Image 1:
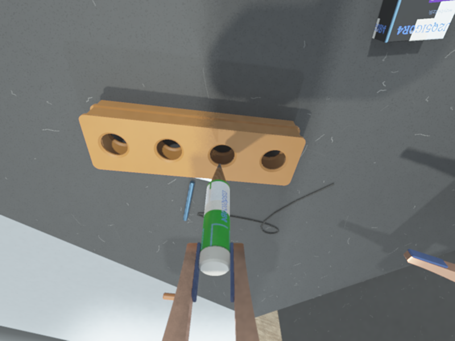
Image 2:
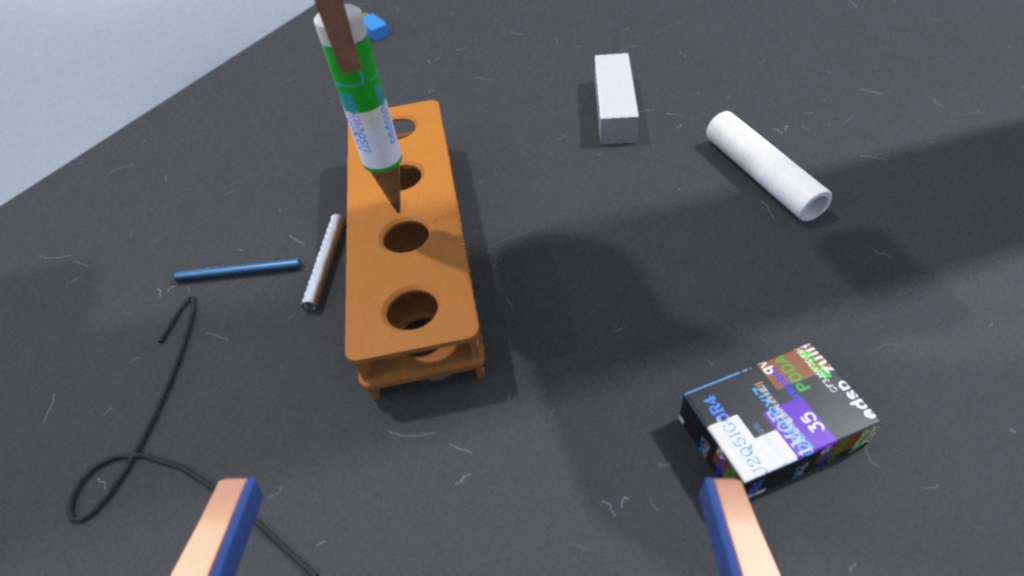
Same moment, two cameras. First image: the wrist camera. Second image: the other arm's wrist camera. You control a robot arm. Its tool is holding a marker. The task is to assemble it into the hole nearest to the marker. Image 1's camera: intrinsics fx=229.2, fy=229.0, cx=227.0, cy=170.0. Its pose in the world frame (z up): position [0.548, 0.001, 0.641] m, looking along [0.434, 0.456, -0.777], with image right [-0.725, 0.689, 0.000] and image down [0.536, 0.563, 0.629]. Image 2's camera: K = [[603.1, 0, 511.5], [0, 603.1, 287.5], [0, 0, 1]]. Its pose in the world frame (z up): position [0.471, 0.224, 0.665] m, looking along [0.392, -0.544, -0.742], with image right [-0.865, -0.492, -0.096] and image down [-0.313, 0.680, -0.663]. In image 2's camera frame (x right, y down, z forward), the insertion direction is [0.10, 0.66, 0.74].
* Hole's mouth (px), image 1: (222, 156)
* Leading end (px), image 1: (219, 164)
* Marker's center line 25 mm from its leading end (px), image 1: (218, 185)
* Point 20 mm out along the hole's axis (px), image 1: (221, 170)
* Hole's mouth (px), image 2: (405, 234)
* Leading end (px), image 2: (398, 212)
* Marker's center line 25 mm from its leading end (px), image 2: (384, 166)
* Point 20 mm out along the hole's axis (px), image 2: (394, 200)
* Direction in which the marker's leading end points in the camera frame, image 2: [0.10, 0.66, 0.74]
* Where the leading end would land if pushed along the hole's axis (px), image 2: (404, 231)
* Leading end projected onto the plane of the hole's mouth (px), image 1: (219, 155)
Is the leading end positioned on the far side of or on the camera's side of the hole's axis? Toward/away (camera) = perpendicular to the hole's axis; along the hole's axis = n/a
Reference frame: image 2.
Far side
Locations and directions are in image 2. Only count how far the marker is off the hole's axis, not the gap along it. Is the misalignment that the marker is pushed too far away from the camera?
Yes
